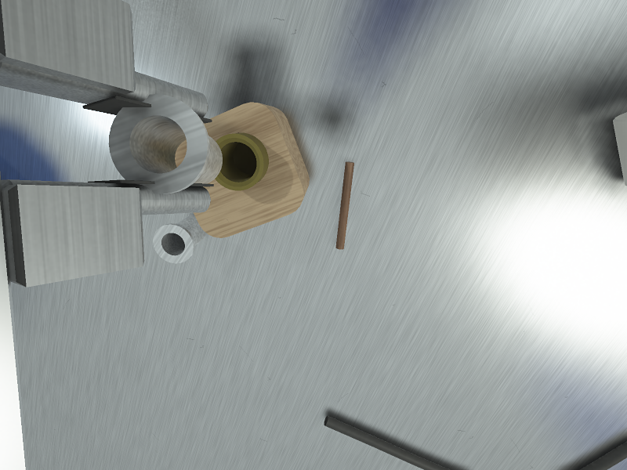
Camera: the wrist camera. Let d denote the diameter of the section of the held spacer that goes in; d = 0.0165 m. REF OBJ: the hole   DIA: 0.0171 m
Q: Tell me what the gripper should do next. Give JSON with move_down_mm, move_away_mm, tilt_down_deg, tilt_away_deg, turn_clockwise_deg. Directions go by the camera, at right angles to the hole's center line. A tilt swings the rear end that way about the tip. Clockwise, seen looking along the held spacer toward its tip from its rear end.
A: {"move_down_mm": 5.7, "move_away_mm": 0.3, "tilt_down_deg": 10, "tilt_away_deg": 9, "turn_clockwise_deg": 0}
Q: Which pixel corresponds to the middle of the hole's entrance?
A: [235, 162]
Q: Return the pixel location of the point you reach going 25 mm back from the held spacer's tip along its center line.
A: [164, 146]
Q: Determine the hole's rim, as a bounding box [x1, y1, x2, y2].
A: [216, 142, 255, 183]
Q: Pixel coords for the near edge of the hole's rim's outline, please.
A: [254, 156]
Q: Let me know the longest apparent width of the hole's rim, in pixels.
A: 42 px
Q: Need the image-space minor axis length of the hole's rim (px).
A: 38 px
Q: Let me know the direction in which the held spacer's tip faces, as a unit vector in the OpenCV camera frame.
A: [-0.03, -0.10, 0.99]
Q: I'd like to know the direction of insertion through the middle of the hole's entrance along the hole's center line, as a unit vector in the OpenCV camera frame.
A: [0.07, -0.31, 0.95]
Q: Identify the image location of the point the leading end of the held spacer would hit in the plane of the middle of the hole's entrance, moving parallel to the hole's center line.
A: [231, 149]
